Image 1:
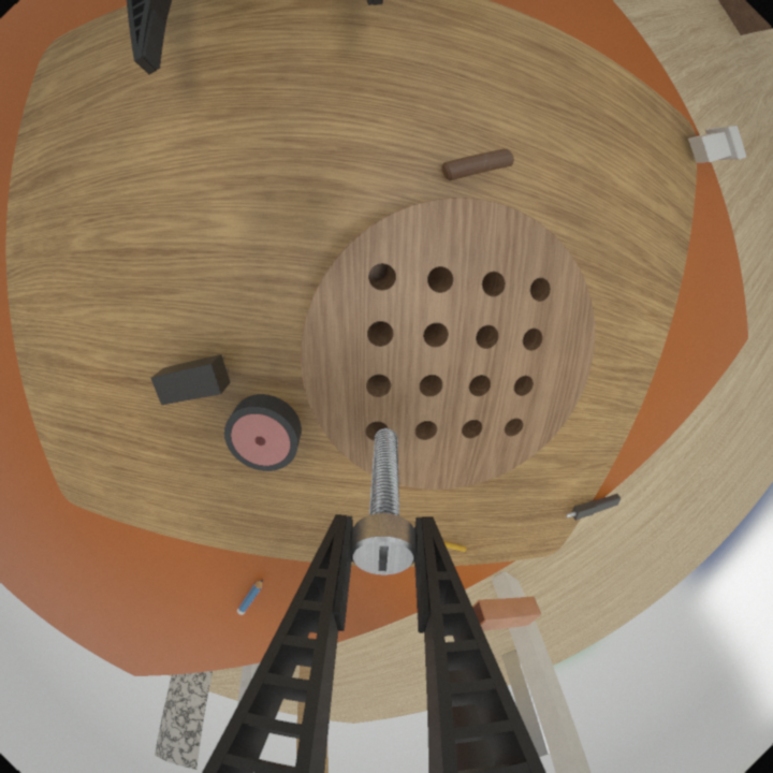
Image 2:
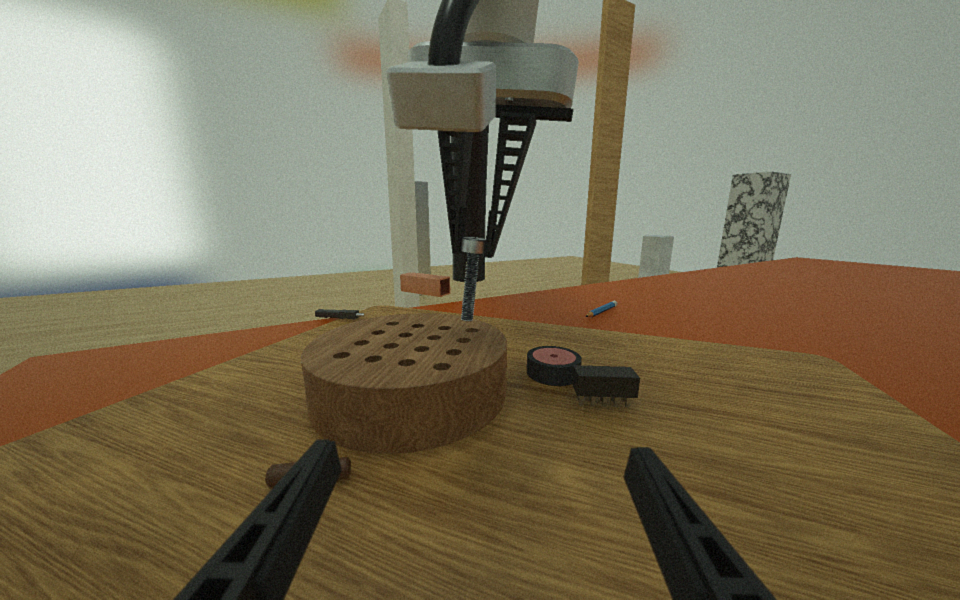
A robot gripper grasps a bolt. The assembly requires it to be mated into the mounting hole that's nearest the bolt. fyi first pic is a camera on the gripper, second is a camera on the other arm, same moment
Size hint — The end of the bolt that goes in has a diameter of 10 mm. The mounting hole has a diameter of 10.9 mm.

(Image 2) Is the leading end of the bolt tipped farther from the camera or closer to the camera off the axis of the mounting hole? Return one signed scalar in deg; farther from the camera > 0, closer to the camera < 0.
+1

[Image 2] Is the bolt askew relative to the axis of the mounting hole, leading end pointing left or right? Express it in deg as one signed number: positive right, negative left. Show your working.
Leading end at (466, 319)
50 mm back along its center line: (472, 256)
If it were straight, that would be at (466, 256)
The difference has a component of 6.5 px right
At about 1.33 px/mm, that's 6.5 / 1.33 = 4.9 mm
Its rear end leans asin(4.9 / 50) = 6° that way, so its leading end points left
=> -6

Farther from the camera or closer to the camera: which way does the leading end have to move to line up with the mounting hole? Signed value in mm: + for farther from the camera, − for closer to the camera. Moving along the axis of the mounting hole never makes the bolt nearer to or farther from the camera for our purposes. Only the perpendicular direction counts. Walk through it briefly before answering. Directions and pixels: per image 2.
Image 2: leading end at (466, 319), mounting hole at (471, 330)
Image 1: leading end at (386, 437), mounting hole at (377, 431)
Let g be the gap along the axis, d the offset away from image 2's camera, and s the offset to the right in image 2
s ≈ -3.9 mm
In image 2 it looks 8.3 mm out along the axis: 0.95 g + 0.33 d = 8.3
In image 1 it looks 3.1 mm out along the axis: 0.54 g + 0.83 d + 0.12 s = 3.1
Solving: g = 9.4 mm, d = -1.8 mm
=> +1.8

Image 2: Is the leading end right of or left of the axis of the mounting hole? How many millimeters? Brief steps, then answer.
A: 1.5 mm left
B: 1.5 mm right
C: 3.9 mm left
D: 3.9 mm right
Leading end at (466, 319), mounting hole at (471, 330)
Gap along the axis ≈ 9.4 mm
Pushed straight in, it lands at (466, 331)
Its miss has a component of 4.9 px left
Scale that way ≈ 1.25 px/mm
Offset = 4.9 / 1.25 = 3.9 mm
=> C

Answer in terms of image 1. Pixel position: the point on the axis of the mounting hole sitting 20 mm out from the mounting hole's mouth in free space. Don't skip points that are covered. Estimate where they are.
(380, 457)

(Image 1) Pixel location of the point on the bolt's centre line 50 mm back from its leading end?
(384, 524)

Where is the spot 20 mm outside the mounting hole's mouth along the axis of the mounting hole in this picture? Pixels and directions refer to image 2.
(471, 306)

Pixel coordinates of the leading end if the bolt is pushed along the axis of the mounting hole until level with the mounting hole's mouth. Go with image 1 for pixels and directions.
(384, 426)
